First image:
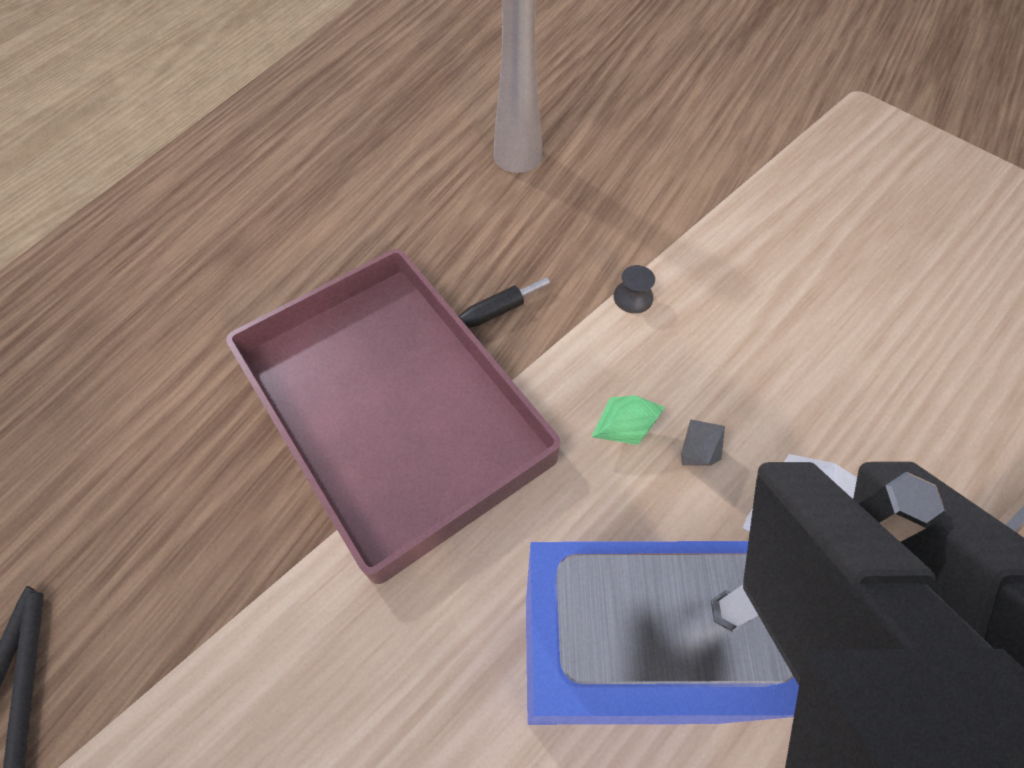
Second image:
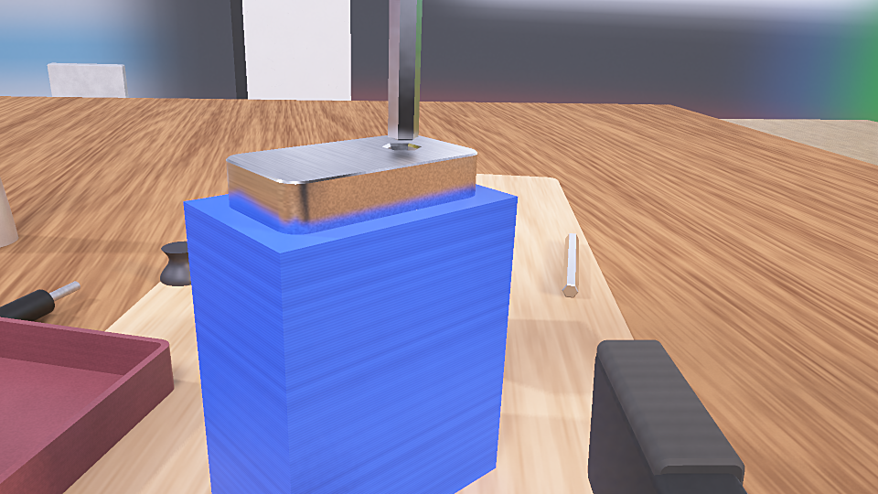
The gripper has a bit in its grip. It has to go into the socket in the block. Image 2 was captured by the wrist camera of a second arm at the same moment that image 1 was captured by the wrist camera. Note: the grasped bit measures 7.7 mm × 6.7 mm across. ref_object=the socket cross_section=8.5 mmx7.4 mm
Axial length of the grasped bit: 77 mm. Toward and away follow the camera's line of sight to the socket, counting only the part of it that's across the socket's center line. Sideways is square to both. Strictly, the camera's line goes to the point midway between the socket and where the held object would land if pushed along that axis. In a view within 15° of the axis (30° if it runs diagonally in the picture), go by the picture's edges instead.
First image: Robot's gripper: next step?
It's lined up and straight, so push it straight in.
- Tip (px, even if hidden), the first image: (733, 609)
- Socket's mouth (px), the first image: (730, 610)
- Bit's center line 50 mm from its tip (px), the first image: (825, 553)
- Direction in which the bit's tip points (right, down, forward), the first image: [0.00, 0.50, 0.86]
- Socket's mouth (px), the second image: (402, 146)
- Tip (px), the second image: (403, 138)
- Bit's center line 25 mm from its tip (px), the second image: (405, 31)
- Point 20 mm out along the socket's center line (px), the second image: (403, 63)
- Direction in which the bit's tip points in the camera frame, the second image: [-0.04, 0.94, 0.35]
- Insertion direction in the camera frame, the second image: [-0.04, 0.94, 0.35]
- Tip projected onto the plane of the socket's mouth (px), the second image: (403, 146)
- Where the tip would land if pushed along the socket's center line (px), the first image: (731, 611)
